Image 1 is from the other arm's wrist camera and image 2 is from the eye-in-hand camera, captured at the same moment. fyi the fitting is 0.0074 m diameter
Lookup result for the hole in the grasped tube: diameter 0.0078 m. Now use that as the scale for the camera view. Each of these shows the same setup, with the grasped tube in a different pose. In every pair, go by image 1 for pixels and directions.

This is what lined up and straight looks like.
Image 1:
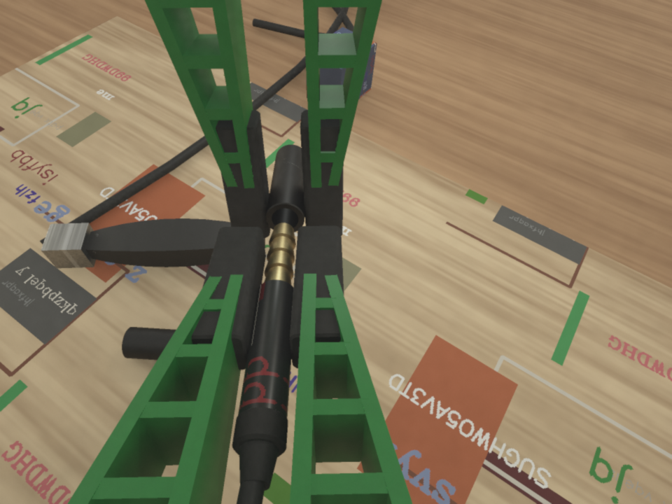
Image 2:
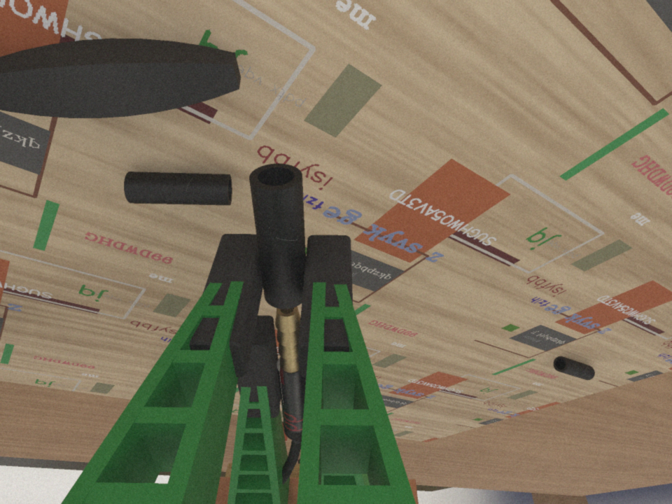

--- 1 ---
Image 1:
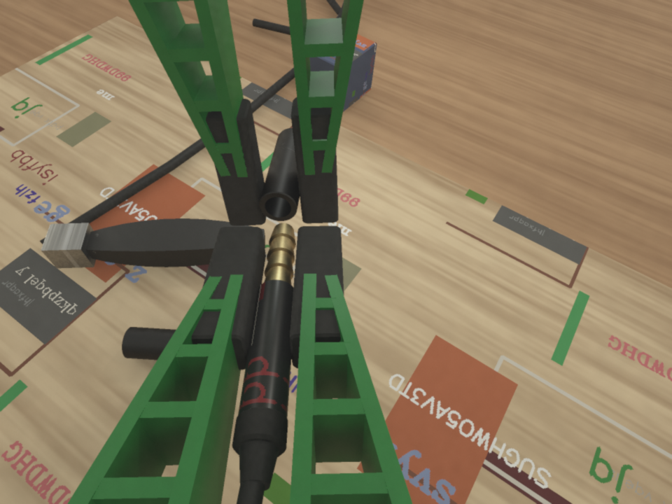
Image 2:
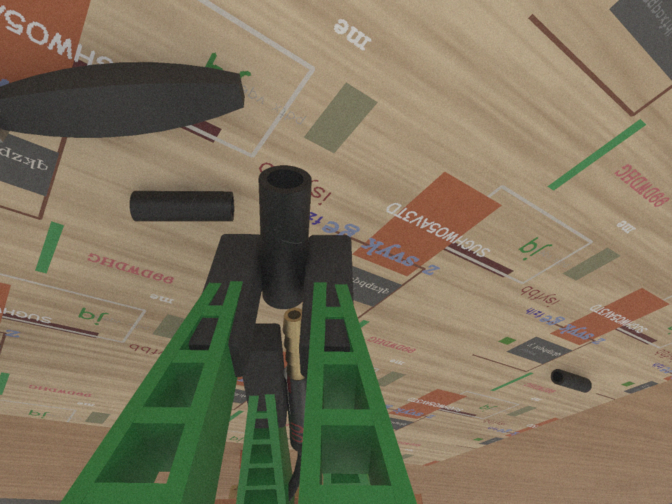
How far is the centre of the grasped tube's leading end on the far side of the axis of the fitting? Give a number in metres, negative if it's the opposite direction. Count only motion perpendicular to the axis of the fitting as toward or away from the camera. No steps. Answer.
-0.0013
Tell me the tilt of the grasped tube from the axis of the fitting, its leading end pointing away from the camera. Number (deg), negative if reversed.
5.7

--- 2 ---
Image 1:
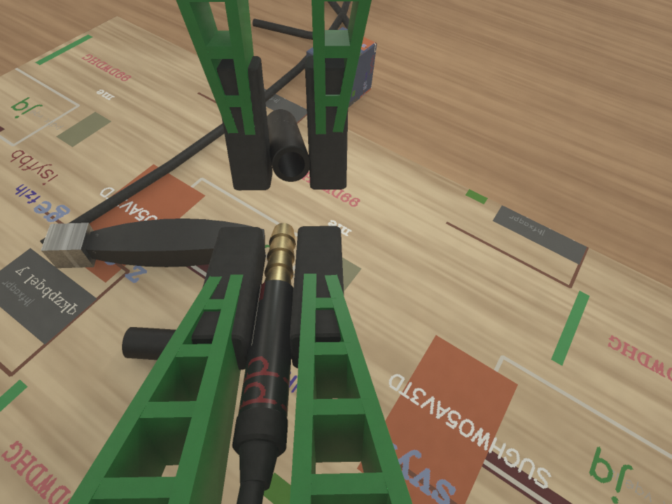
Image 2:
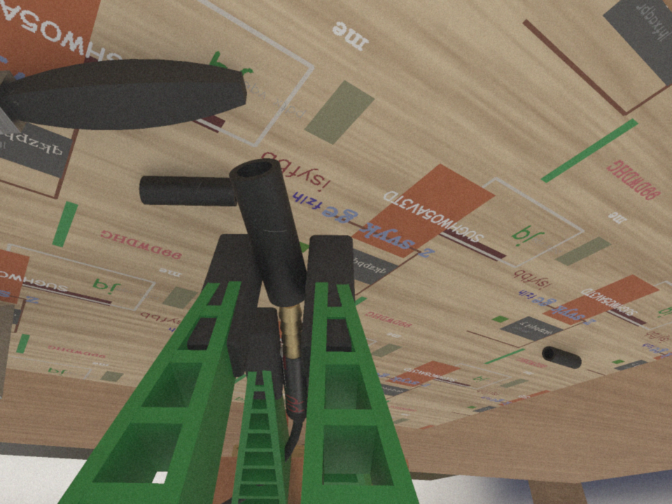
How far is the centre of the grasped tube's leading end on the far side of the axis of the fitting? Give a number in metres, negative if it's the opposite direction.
-0.0122
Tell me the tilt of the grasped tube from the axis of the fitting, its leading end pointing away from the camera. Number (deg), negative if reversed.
-7.8

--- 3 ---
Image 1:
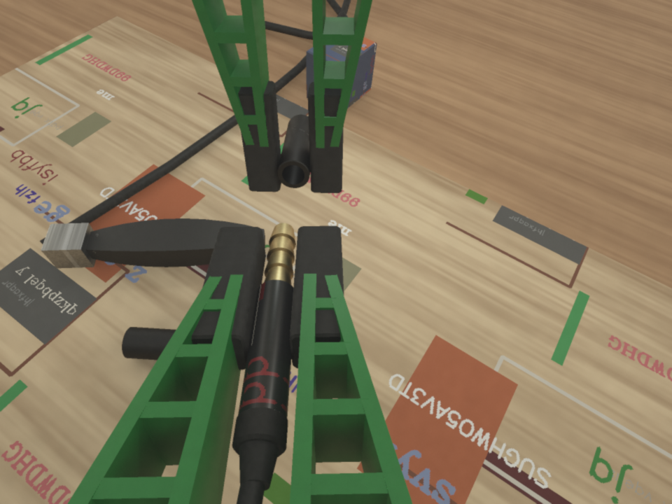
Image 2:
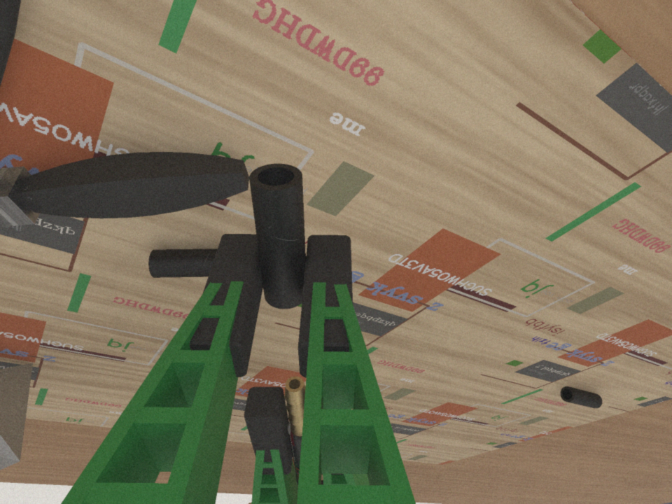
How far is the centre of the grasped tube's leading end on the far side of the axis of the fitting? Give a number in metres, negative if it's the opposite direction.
0.0028
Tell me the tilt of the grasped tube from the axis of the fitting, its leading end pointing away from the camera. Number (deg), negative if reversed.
1.6
